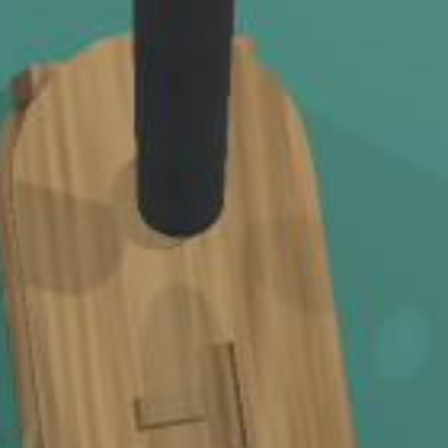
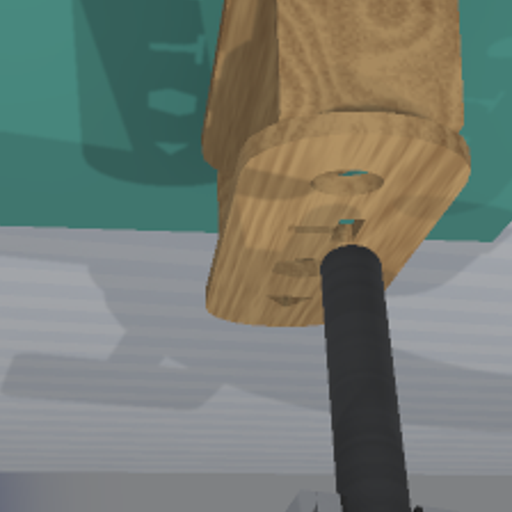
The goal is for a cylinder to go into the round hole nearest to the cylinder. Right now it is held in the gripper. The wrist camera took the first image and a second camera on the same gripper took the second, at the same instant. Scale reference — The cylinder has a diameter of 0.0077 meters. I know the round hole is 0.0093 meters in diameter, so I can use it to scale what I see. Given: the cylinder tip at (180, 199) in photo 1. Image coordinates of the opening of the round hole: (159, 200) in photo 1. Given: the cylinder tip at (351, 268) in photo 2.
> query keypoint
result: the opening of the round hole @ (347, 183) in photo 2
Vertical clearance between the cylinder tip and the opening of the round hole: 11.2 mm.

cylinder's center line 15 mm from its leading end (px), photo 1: (181, 102)
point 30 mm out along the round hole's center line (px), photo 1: (222, 204)
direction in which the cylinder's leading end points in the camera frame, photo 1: [-0.03, 0.65, 0.76]
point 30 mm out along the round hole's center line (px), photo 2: (356, 416)
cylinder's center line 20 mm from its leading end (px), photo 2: (362, 382)
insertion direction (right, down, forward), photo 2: [-0.05, -0.99, 0.12]
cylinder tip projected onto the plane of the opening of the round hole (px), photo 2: (347, 182)
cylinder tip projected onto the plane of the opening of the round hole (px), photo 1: (159, 198)

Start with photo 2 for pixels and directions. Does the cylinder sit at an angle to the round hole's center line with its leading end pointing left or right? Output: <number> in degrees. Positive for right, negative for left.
-2.2

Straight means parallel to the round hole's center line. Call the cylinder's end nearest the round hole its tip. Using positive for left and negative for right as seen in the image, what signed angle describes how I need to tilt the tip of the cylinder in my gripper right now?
-2.2°

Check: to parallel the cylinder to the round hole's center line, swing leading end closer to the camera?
yes

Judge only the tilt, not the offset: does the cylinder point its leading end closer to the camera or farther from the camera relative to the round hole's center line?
farther

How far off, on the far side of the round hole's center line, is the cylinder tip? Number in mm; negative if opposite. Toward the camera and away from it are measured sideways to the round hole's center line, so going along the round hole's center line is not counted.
-0.2
